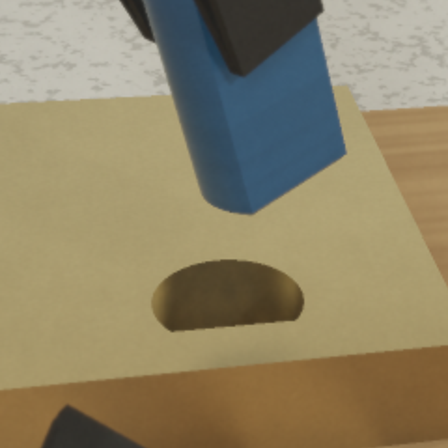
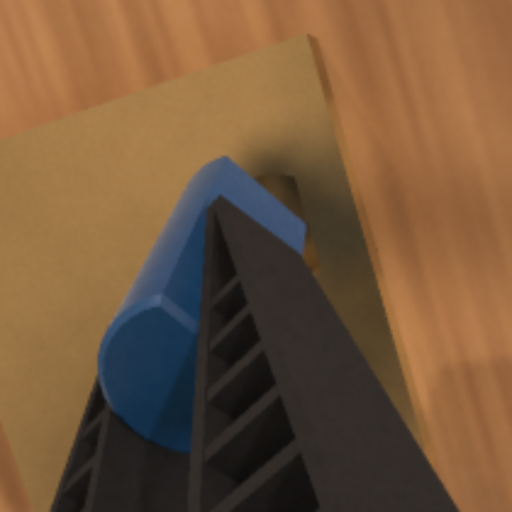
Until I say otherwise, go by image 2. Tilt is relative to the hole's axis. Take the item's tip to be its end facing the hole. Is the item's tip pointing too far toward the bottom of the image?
No
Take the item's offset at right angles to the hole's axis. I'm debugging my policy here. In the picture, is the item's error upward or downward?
Upward
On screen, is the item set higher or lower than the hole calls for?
higher
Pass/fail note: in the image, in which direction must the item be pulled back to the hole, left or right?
Right
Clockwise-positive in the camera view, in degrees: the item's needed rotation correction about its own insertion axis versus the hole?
30°
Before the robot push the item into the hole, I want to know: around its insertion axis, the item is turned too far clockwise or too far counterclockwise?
Too far counterclockwise
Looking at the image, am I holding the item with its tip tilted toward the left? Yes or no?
Yes
